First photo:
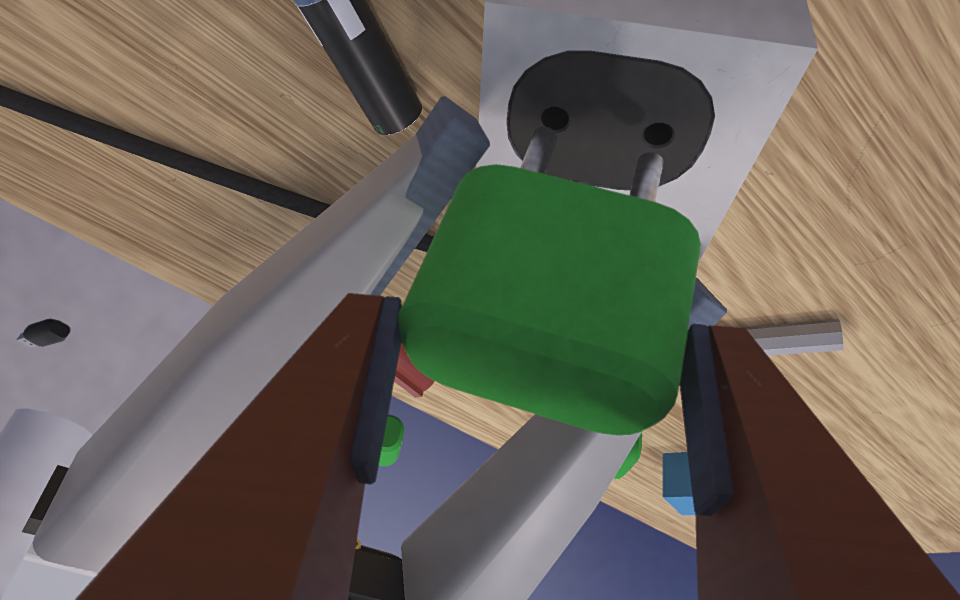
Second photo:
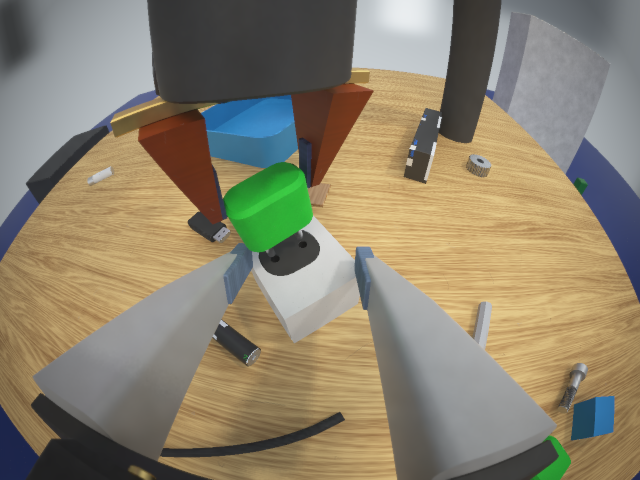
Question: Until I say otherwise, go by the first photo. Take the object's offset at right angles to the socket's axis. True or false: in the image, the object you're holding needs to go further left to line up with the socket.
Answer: False

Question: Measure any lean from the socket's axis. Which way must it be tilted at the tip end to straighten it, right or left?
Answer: left
